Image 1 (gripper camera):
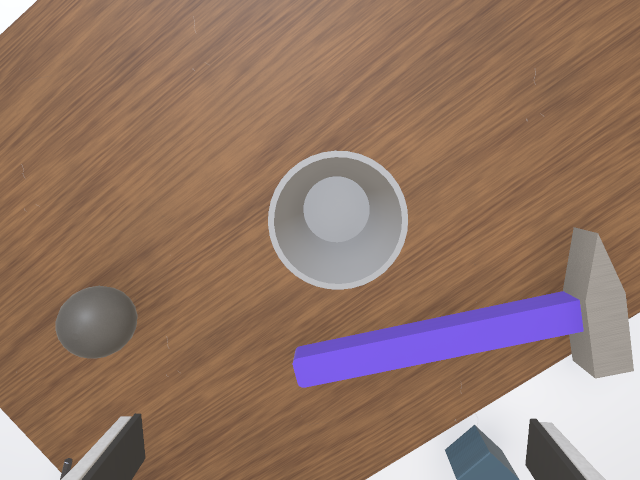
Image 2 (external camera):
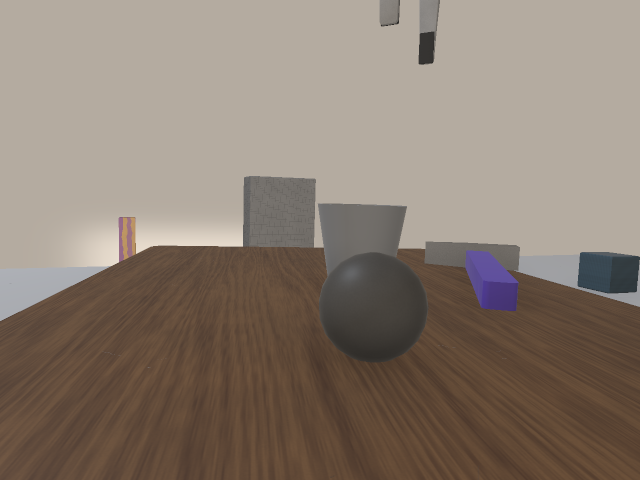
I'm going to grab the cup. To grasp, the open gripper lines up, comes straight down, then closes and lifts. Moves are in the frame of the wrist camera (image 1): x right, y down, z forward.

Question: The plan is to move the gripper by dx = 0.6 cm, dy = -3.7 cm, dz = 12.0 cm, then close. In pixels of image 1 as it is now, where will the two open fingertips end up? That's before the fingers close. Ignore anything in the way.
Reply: [248, 266] and [425, 267]

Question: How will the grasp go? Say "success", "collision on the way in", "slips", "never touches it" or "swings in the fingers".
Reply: never touches it

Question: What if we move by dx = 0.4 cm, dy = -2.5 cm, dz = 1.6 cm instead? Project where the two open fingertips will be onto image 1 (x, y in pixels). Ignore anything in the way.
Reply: [179, 328] and [511, 330]

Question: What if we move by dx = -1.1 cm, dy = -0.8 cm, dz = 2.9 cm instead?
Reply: [151, 369] and [448, 372]

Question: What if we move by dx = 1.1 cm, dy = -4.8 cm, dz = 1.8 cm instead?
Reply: [205, 252] and [532, 252]

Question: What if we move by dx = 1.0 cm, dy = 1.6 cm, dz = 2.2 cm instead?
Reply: [205, 451] and [520, 457]

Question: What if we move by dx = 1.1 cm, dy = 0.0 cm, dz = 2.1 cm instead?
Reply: [208, 402] and [526, 406]

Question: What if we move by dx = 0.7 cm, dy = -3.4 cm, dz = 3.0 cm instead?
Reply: [202, 293] and [498, 294]
